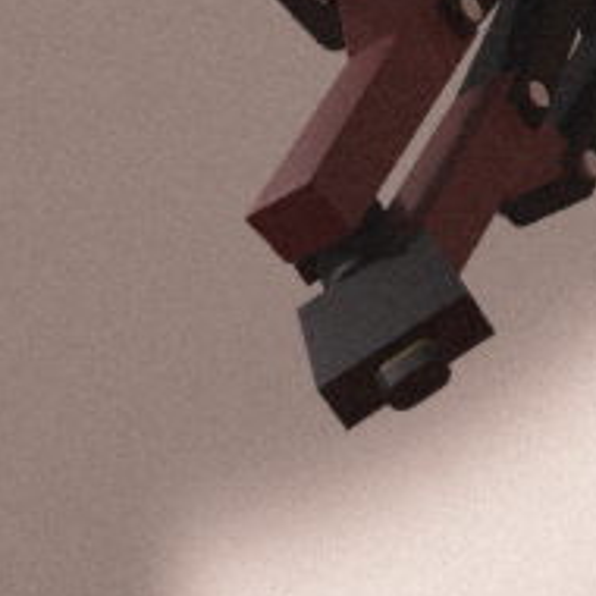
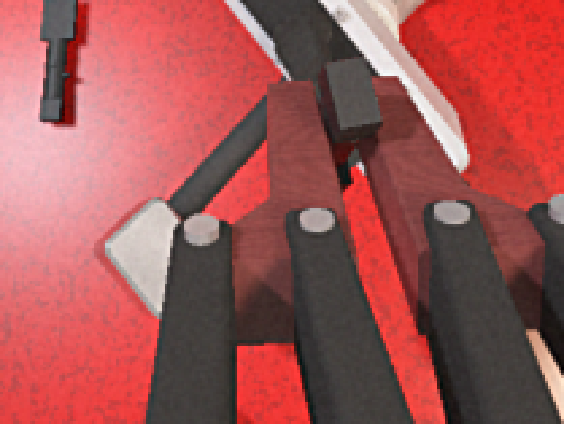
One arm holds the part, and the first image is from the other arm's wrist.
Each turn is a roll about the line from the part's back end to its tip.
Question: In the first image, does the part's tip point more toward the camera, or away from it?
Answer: toward
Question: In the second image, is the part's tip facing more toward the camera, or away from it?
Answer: away
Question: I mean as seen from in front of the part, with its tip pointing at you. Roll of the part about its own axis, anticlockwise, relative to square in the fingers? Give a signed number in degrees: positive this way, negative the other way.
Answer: -8
